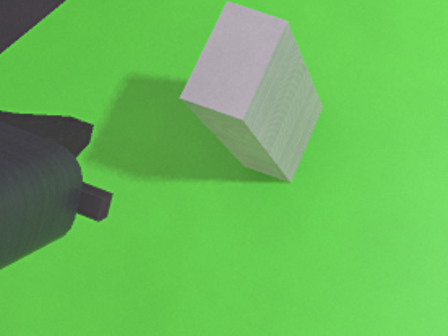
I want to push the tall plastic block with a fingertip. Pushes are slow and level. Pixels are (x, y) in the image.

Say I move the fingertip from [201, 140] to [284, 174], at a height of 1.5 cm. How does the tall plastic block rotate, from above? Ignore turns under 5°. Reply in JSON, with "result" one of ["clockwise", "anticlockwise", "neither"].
{"result": "anticlockwise"}
